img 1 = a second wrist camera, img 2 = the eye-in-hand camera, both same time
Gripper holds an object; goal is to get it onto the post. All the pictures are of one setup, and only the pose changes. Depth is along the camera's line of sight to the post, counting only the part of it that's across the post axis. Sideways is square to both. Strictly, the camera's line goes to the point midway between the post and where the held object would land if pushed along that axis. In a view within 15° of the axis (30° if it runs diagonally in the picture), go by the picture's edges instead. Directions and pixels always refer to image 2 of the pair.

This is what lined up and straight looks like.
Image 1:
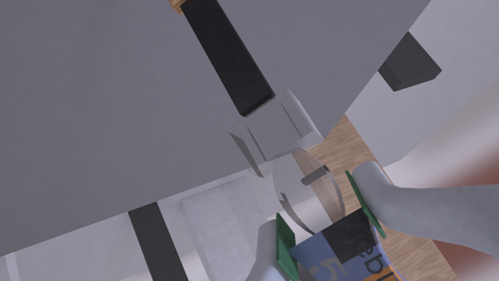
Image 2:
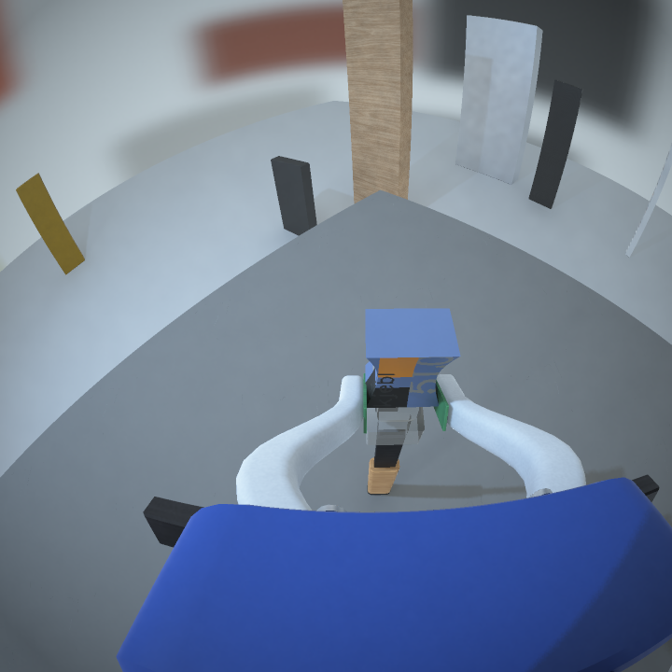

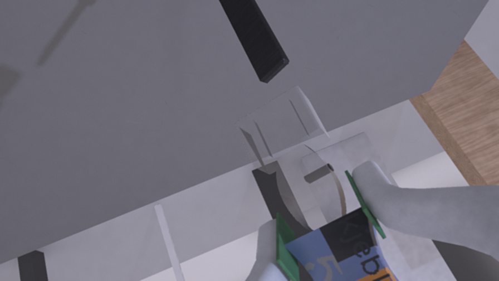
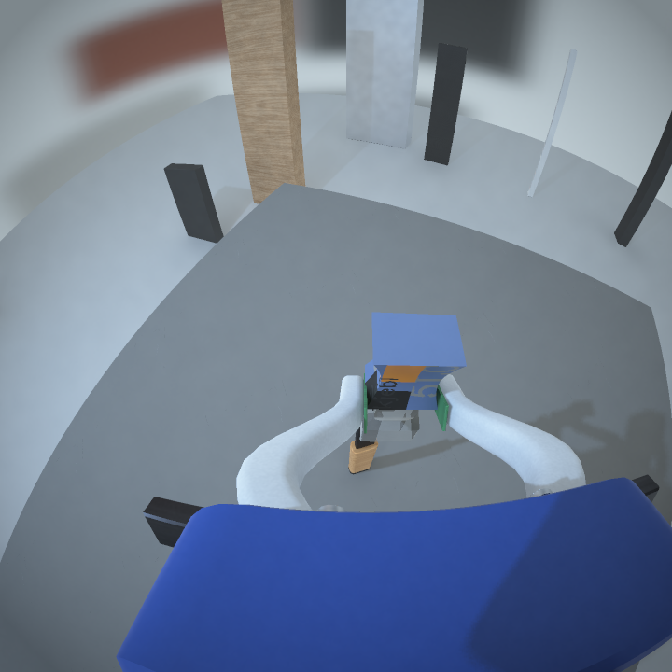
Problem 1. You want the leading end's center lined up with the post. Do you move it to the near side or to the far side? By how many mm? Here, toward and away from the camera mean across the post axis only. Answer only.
10.4 mm to the far side

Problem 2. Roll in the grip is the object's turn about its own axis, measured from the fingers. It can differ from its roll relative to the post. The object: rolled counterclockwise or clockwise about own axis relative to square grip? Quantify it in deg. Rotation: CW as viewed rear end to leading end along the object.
0°

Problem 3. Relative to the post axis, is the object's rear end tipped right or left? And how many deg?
0°

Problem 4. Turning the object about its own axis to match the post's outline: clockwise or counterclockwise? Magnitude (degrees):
19° counterclockwise

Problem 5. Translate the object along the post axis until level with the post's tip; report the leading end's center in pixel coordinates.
[381, 439]

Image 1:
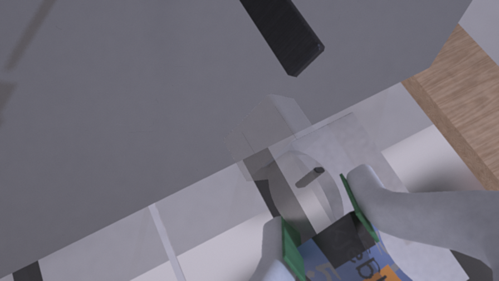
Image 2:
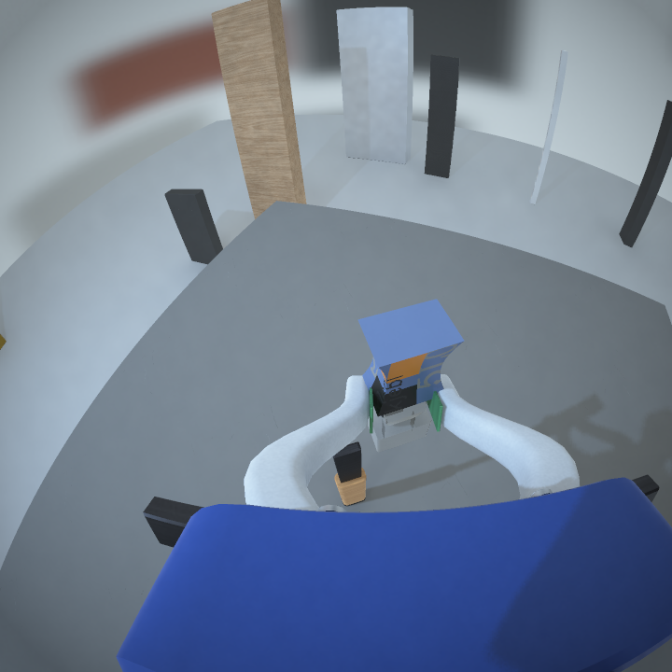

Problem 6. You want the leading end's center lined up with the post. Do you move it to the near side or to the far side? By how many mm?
9.4 mm to the near side

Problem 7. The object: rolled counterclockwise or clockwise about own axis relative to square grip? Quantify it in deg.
17° counterclockwise

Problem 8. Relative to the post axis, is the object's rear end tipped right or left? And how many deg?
2° left

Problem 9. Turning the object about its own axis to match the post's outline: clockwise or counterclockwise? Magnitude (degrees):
2° counterclockwise

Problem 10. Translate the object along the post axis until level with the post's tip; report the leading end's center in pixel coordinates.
[396, 432]

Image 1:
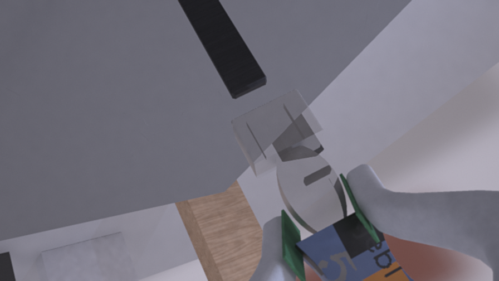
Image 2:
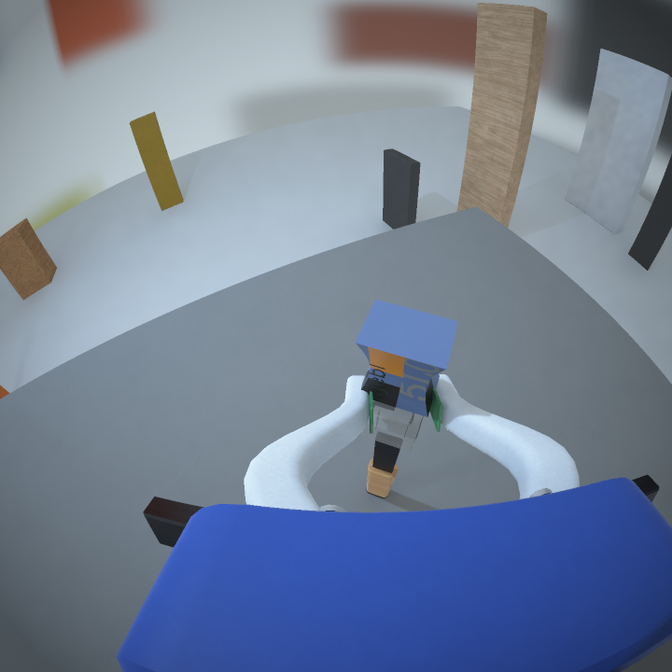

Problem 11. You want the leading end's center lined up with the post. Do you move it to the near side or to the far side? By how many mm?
0.1 mm to the near side

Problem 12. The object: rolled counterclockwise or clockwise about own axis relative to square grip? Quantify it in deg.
21° clockwise

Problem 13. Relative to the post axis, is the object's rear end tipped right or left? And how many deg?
0°

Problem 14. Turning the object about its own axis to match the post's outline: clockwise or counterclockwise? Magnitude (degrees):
0°

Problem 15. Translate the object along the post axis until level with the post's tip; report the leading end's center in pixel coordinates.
[389, 438]

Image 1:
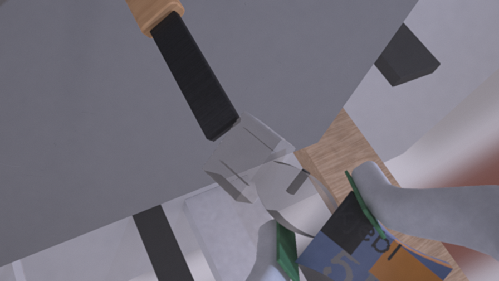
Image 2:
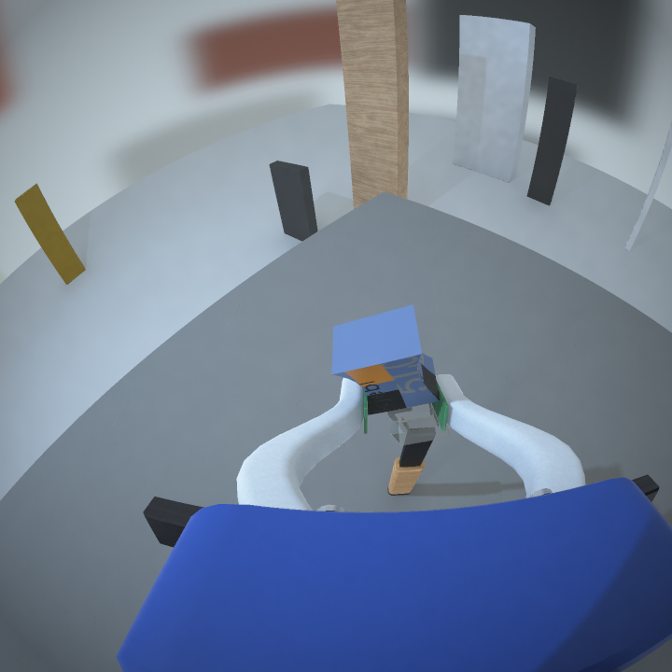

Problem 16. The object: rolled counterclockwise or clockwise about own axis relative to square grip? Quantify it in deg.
2° counterclockwise

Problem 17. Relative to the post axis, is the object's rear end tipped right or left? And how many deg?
17° left

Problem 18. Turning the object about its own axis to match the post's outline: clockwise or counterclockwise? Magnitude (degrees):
0°

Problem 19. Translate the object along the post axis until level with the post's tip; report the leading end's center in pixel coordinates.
[422, 431]

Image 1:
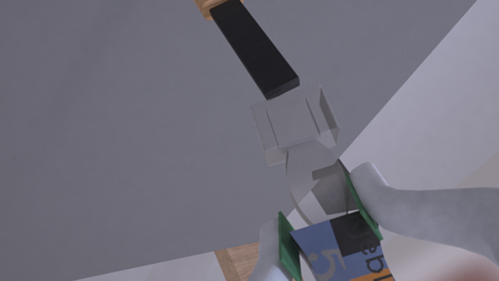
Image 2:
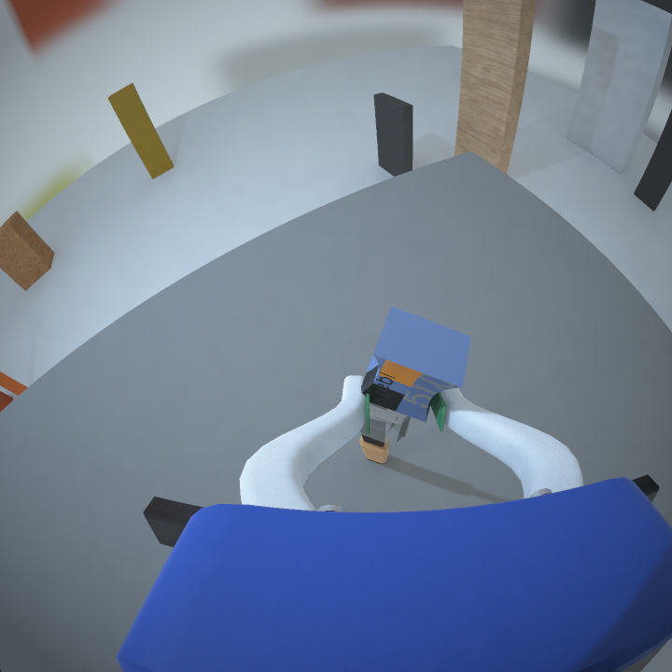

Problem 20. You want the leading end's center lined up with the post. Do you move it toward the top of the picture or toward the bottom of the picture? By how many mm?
2.2 mm up

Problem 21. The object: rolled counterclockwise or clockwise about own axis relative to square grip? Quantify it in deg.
19° clockwise

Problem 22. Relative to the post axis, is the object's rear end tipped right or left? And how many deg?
13° right

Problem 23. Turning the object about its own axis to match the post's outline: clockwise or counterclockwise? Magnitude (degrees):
1° counterclockwise

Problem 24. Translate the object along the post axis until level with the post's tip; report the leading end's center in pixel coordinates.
[375, 426]
